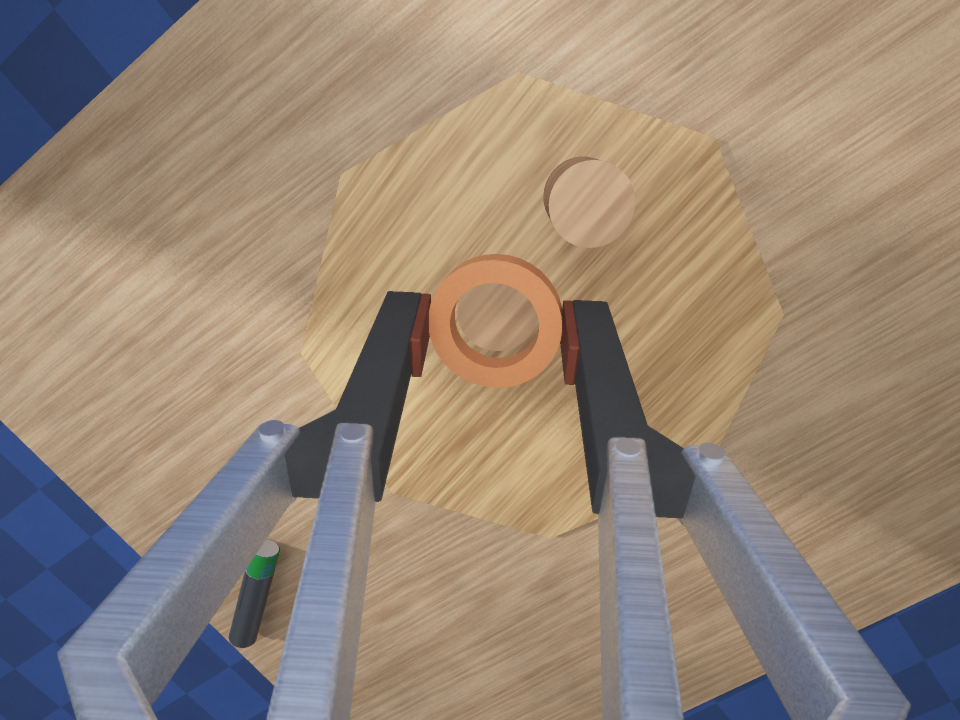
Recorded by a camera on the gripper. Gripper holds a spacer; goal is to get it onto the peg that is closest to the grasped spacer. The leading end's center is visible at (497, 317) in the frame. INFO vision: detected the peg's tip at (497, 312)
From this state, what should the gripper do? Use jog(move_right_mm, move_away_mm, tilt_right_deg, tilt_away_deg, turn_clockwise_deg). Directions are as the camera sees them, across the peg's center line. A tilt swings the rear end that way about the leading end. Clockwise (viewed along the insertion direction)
jog(0.0, 0.2, 6, -3, 0)

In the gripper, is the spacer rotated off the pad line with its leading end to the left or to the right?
right

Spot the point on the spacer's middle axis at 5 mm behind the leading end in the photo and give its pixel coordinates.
(495, 323)

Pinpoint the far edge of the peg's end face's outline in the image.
(496, 350)

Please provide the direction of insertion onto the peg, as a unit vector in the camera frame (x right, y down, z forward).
[0.04, -0.34, 0.94]

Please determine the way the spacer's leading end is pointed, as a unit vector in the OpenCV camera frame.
[0.14, -0.38, 0.91]

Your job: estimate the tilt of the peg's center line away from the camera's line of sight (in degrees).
15 degrees

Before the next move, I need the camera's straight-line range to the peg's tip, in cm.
17.8 cm

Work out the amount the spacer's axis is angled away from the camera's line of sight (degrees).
20 degrees

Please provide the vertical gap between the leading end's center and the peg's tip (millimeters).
6 mm

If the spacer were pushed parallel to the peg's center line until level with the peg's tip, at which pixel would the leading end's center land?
(497, 312)
